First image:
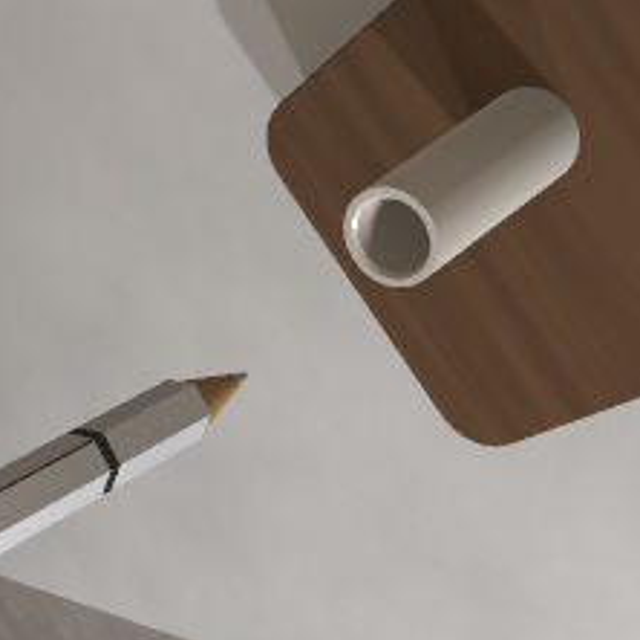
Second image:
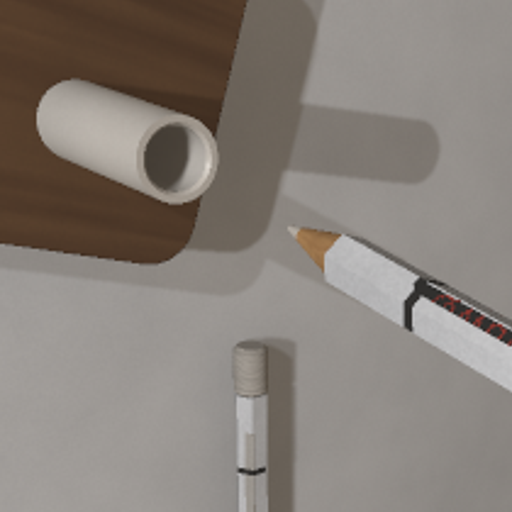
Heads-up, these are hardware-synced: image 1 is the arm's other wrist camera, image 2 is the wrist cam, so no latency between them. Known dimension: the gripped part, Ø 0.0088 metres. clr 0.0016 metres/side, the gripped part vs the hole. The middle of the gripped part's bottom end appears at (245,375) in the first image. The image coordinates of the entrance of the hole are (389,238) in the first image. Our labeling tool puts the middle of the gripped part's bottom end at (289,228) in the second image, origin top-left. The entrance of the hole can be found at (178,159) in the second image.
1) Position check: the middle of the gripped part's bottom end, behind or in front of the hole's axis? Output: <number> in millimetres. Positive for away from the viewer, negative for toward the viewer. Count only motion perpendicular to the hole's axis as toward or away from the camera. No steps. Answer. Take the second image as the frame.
-3
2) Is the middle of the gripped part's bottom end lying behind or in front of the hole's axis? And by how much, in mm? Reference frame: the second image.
In front, 3 mm
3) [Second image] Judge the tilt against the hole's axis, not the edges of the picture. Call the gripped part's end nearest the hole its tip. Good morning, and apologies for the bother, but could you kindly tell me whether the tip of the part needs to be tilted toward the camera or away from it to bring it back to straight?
Away
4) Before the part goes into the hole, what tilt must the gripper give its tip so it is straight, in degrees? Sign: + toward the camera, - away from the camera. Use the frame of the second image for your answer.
-7.0°
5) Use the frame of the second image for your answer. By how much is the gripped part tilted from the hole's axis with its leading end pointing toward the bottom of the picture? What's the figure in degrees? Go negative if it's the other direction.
-6.0
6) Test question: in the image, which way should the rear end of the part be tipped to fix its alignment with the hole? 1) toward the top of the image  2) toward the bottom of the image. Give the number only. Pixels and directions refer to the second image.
1
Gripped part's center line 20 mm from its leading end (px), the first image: (144,431)
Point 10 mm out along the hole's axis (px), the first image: (347,269)
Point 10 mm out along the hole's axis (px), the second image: (210,172)
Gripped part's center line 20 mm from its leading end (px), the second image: (379,279)
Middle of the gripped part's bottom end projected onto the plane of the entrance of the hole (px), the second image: (157,174)
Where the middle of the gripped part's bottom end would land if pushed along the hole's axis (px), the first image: (418,247)
